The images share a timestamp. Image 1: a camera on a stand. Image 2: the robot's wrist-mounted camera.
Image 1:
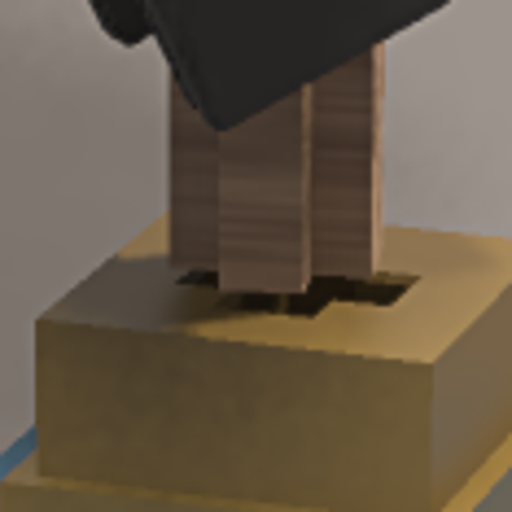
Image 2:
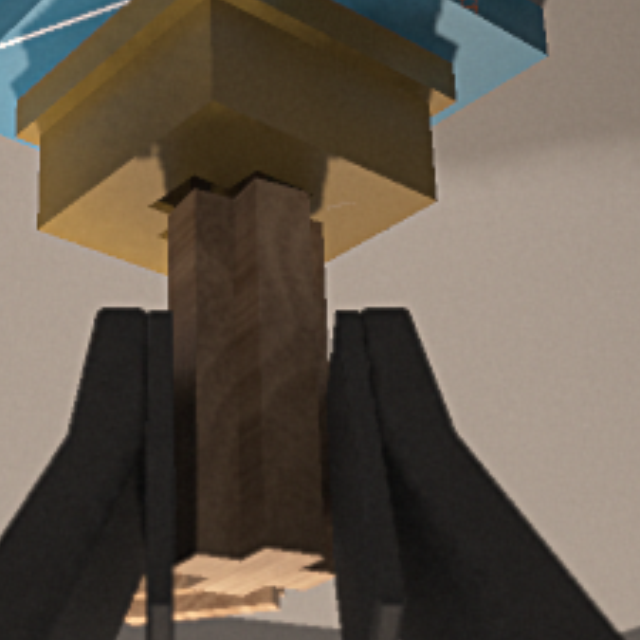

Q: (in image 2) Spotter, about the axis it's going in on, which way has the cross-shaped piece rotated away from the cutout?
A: Counterclockwise
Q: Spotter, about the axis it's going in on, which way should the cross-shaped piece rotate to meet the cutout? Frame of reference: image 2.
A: Clockwise
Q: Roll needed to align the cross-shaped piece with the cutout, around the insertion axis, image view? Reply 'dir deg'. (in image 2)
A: cw 11
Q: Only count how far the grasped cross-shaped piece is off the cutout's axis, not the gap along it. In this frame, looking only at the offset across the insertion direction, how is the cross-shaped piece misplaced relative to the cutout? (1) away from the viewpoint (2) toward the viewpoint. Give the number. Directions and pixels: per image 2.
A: 2
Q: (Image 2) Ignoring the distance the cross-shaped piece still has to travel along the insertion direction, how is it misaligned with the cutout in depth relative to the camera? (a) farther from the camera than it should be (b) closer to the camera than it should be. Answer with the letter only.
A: b
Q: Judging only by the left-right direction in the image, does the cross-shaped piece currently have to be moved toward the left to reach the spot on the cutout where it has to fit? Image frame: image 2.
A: Yes
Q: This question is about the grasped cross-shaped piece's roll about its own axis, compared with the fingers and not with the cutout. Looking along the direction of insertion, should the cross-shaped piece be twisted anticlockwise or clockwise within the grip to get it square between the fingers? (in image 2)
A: anticlockwise
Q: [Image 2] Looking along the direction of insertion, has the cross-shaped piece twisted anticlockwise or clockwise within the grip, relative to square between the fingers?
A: clockwise
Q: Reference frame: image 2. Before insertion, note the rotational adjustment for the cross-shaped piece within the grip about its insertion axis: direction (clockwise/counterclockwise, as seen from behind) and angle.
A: Counterclockwise, 26°
